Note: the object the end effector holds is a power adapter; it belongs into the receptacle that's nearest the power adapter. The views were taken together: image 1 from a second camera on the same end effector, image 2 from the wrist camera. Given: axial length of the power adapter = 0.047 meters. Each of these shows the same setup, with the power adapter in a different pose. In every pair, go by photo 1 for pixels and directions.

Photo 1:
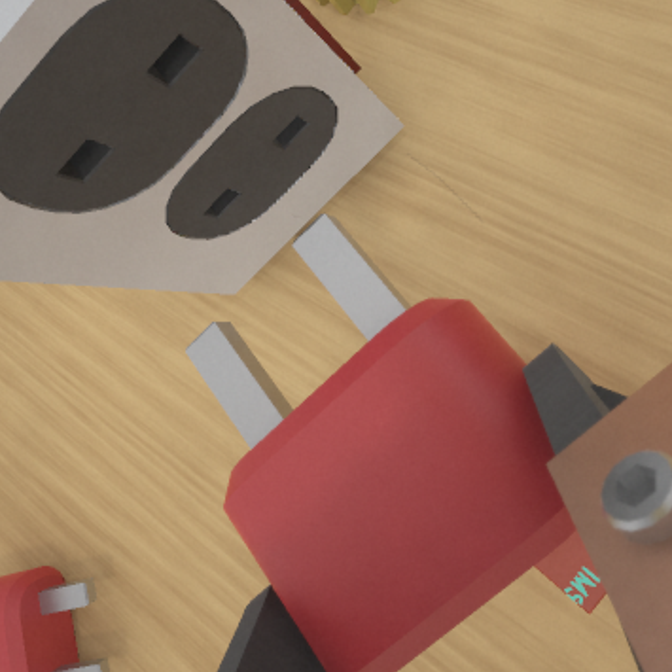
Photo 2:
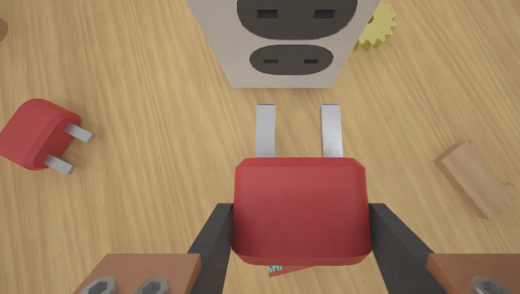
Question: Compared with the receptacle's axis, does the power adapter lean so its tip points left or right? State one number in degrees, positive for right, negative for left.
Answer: 0
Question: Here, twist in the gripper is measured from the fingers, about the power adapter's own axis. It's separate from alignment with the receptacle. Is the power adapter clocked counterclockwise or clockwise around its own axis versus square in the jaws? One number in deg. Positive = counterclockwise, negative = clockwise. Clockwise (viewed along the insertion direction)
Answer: 0
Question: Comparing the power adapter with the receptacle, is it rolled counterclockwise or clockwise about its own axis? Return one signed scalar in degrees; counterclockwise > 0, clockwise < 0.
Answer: 0
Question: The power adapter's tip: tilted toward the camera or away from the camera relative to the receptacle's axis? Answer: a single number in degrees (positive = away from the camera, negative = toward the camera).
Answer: 0

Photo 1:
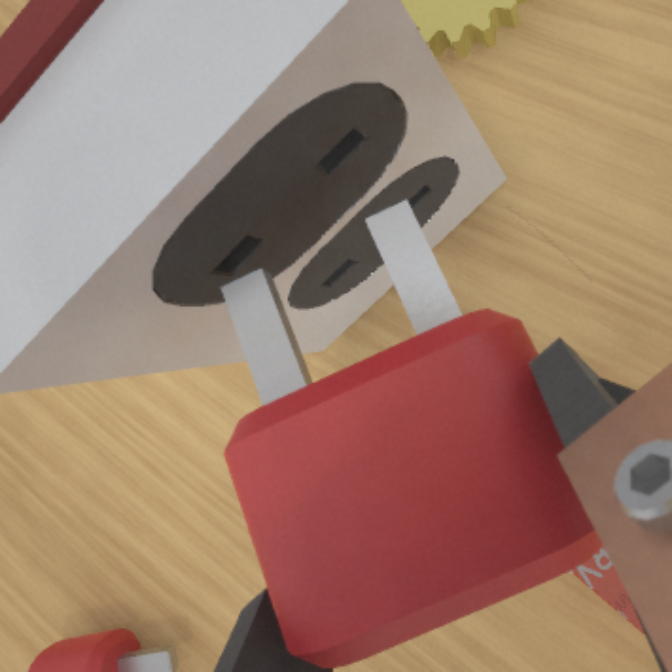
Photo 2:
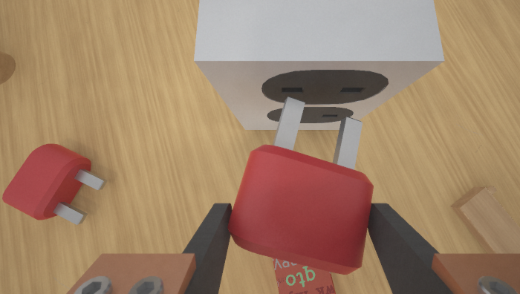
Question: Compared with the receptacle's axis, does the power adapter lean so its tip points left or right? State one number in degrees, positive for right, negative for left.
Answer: 16
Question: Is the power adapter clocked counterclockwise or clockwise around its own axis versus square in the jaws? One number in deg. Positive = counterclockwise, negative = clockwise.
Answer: -13
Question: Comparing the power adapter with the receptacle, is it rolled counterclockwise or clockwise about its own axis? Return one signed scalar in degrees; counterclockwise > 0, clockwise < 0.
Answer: -12
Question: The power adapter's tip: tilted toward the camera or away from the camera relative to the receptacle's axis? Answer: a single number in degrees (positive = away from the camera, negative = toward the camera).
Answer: -1
